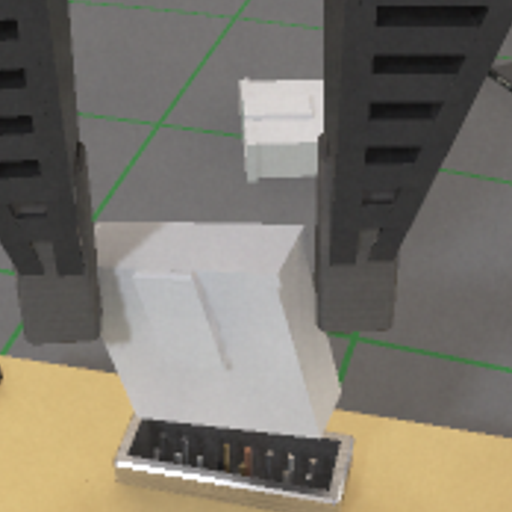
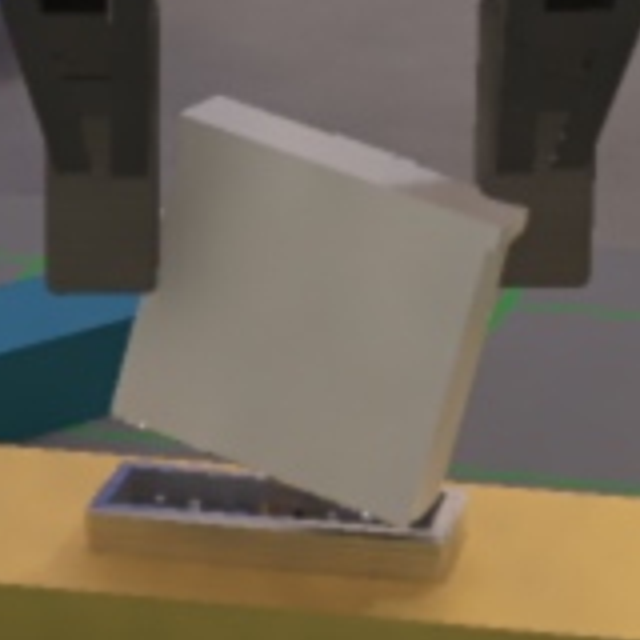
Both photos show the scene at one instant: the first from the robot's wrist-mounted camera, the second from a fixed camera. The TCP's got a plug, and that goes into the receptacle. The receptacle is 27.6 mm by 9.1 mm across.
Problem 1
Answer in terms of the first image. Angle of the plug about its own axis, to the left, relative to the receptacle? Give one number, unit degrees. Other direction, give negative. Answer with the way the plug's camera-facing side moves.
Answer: 9

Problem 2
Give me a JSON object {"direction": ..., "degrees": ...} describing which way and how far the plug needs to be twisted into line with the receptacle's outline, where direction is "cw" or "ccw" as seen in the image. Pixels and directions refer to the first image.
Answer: {"direction": "ccw", "degrees": 9}

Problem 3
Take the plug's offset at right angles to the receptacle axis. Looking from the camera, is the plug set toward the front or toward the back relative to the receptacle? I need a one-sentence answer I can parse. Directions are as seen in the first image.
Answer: It is set toward the back.

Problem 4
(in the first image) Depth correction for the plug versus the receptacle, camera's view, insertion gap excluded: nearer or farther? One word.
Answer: nearer

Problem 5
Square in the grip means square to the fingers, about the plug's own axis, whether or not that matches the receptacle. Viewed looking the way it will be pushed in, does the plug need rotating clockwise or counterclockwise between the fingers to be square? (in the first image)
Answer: counterclockwise

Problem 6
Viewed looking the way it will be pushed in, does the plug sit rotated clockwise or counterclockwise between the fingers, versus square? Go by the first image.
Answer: clockwise

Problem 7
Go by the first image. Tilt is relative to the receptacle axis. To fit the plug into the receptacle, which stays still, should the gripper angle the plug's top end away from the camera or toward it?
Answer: Angle the top end 2 degrees toward the camera.

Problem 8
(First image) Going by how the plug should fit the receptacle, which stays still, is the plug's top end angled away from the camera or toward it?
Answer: The top end is angled 2 degrees away from the camera.

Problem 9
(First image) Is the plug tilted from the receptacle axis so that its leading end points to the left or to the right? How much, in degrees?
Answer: right, 14°

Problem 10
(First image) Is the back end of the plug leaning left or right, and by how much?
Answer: Left, 14°

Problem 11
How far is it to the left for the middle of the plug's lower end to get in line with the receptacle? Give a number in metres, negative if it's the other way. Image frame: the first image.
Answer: 0.0006

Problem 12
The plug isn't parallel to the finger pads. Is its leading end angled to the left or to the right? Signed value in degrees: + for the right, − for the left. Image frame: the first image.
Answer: 14
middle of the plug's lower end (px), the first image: [237, 406]
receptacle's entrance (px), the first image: [234, 448]
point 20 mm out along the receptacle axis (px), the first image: [231, 336]
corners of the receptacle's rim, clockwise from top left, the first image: [146, 408], [341, 440], [329, 491], [126, 455]
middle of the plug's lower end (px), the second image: [273, 459]
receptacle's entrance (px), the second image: [277, 497]
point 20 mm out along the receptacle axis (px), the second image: [280, 270]
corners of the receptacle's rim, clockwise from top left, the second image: [132, 466], [446, 492], [429, 530], [105, 502]
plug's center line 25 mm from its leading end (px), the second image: [349, 181]
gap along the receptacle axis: 0.0046 m
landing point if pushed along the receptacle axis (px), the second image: [272, 511]
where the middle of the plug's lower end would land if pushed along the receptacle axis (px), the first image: [238, 430]

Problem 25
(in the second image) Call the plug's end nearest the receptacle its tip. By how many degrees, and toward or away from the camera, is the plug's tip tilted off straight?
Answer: 2 degrees, away from the camera.

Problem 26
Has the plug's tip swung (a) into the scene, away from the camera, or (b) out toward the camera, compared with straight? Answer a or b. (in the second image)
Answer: a

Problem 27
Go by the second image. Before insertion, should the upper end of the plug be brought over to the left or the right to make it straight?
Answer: left
